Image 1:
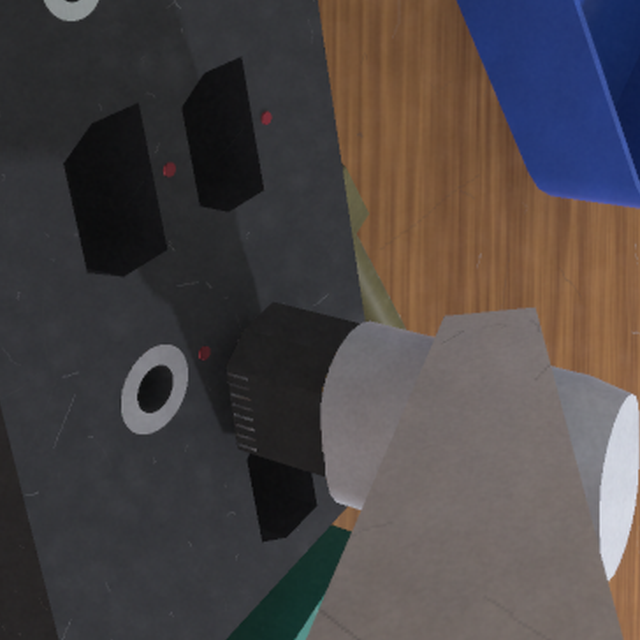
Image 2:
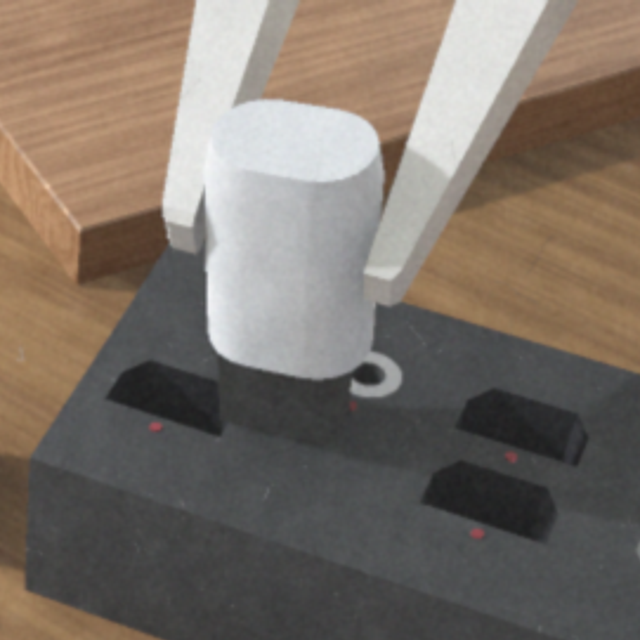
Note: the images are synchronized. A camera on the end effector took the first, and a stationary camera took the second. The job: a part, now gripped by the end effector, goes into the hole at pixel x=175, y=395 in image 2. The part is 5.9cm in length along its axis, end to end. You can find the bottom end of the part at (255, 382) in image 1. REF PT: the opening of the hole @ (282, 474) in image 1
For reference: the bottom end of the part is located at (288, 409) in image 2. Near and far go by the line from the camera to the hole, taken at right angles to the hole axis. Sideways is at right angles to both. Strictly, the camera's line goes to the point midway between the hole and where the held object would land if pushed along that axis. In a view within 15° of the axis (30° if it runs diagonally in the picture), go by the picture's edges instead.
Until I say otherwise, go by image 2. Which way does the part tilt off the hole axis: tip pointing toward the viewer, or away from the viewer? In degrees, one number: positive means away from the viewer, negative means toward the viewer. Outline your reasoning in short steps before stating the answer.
Tip at (288, 409)
50 mm back along its center line: (293, 187)
If it were straight, that would be at (330, 177)
The difference has a component of 12.5 px toward the viewer
At about 3.9 px/mm, that's 12.5 / 3.9 = 3.2 mm
Its rear end leans asin(3.2 / 50) = 4° that way, so its tip points away from the viewer
Answer: 4
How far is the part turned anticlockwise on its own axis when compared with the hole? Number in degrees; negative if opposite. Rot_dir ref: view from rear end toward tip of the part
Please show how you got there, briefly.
Across its tip, its midline runs from (230, 396) to (347, 422)
Matched to the hole, that would run from (231, 395) to (346, 424)
So it's rolled about 2° anticlockwise
Answer: 2
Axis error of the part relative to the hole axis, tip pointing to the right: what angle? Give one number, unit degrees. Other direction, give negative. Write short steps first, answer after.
Tip at (288, 409)
50 mm back along its center line: (293, 187)
If it were straight, that would be at (330, 177)
The difference has a component of 35.5 px to the left
At about 6.4 px/mm, that's 35.5 / 6.4 = 5.5 mm
Its rear end leans asin(5.5 / 50) = 6° that way, so its tip points to the right
Answer: 6
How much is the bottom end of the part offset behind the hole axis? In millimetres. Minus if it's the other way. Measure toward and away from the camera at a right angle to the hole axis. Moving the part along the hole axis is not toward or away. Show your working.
Image 2: tip at (288, 409), hole at (175, 395)
Image 1: tip at (255, 382), hole at (282, 474)
Let g be the gap along the axis, d the offset away from image 2's camera, and s the offset to the right in image 2
s ≈ 20.3 mm
In image 2 it looks -0.5 mm out along the axis: 0.73 g + 0.68 d - 0.03 s = -0.5
In image 1 it looks -8.7 mm out along the axis: 0.81 g - 0.28 d - 0.52 s = -8.7
Solving: g = 1.7 mm, d = -1.7 mm
Answer: -1.7
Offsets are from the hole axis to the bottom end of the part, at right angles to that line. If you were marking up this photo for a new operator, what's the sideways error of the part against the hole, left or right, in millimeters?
Right, 20.3 mm
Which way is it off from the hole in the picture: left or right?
Right
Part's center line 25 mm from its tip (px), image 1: (396, 422)
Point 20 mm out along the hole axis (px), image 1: (381, 507)
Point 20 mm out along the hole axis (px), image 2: (185, 309)
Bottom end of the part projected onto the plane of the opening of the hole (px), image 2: (287, 416)
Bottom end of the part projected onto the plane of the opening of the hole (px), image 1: (247, 380)
